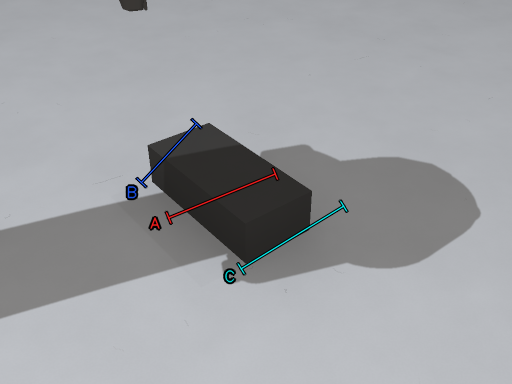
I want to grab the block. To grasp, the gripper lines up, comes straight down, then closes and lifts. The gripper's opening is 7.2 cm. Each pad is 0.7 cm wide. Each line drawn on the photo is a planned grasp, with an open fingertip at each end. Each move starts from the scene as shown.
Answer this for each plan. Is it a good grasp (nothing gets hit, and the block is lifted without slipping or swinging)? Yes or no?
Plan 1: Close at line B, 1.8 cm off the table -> No
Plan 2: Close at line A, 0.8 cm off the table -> Yes
